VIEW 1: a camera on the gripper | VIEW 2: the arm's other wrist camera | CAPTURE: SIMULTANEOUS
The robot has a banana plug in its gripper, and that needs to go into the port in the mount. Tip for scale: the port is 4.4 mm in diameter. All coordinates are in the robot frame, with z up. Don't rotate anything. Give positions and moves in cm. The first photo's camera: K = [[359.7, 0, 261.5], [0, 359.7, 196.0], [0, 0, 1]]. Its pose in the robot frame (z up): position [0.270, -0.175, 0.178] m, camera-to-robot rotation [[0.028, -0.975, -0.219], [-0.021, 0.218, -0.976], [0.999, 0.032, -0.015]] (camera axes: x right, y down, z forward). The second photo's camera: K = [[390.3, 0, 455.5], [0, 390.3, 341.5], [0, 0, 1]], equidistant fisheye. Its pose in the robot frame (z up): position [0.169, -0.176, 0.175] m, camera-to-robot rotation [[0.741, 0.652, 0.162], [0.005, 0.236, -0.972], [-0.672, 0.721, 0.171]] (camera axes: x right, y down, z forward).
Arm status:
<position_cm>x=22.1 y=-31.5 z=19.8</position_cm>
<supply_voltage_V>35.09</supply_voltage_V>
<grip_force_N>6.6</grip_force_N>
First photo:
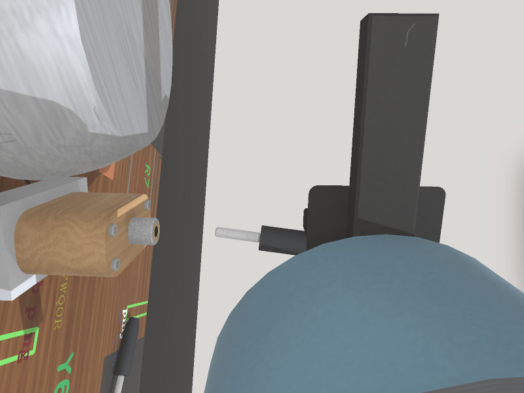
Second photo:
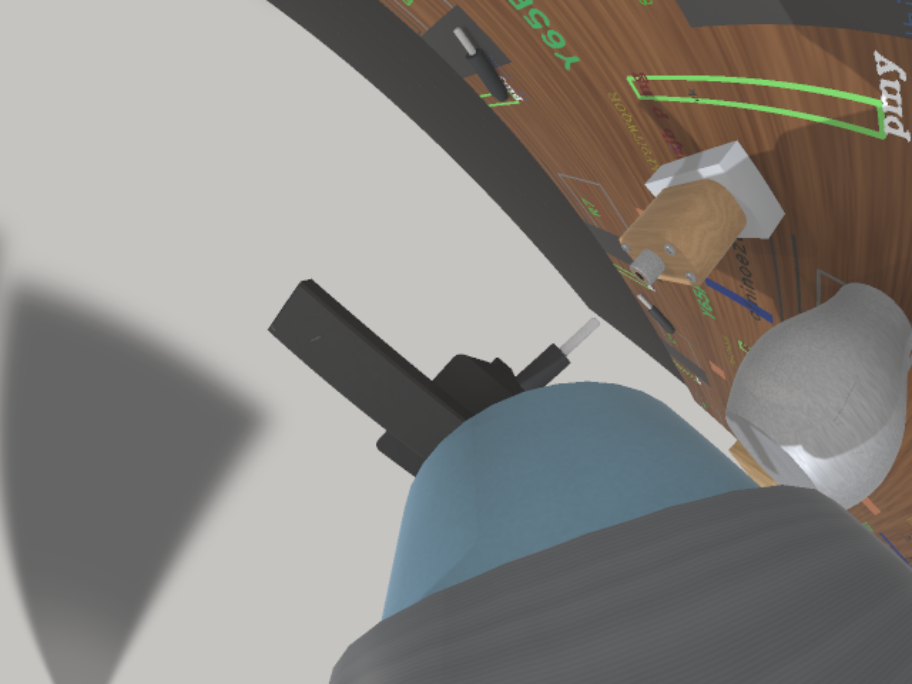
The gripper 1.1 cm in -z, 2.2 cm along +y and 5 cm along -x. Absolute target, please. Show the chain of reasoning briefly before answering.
Now at x=22.1 y=-31.5 z=19.8
Move by x=-5.0 y=2.2 z=-1.1
x: 22.1 - 5.0 = 17.1
y: -31.5 + 2.2 = -29.3
z: 19.8 - 1.1 = 18.7
=> x=17.1 y=-29.3 z=18.7
